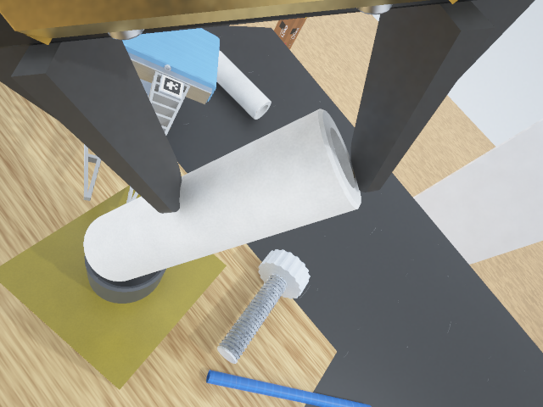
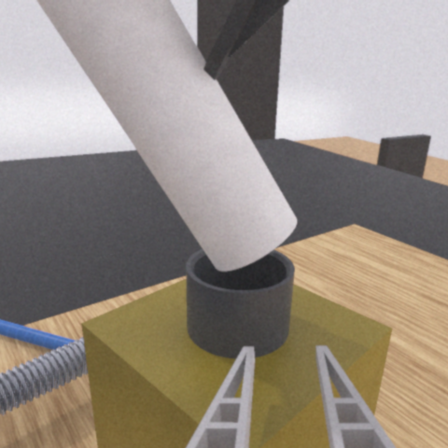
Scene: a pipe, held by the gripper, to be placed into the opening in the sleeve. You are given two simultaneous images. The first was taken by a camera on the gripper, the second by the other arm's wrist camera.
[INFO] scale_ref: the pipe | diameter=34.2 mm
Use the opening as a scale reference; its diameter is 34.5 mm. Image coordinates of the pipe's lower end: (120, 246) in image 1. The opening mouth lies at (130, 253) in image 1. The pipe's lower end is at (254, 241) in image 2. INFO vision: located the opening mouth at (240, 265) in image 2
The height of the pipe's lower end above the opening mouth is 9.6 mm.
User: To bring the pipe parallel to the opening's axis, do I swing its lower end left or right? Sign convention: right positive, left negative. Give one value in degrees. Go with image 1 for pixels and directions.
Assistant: 33

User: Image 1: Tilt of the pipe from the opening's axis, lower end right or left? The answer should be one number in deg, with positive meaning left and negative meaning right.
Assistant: 33

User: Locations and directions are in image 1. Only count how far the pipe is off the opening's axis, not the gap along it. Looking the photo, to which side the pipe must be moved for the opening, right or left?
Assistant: Right

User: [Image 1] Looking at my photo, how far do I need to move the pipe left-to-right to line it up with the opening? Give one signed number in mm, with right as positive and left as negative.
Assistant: +5 mm
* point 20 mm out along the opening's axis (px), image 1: (132, 238)
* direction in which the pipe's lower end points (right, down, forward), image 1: [-0.85, 0.31, 0.42]
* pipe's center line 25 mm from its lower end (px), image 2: (218, 183)
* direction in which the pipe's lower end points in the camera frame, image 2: [0.52, 0.81, 0.28]
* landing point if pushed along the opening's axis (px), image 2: (253, 265)
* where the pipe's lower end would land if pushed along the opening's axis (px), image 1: (119, 253)

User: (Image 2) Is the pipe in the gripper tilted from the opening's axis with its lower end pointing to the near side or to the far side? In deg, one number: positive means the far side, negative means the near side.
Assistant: -2

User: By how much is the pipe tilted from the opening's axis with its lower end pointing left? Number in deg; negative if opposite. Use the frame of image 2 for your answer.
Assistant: -33
